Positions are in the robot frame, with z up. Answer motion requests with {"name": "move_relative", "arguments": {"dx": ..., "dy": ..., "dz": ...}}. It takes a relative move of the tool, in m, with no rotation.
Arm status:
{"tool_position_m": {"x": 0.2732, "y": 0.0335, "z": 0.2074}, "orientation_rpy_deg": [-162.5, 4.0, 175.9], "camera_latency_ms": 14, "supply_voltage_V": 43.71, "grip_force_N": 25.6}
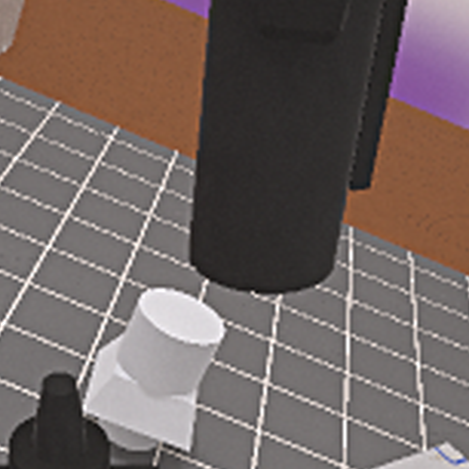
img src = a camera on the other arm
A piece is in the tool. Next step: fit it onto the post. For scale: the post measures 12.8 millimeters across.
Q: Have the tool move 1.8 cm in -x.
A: {"name": "move_relative", "arguments": {"dx": -0.0180, "dy": 0.0000, "dz": 0.0000}}
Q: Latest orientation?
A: [-162.5, 4.0, 175.9]
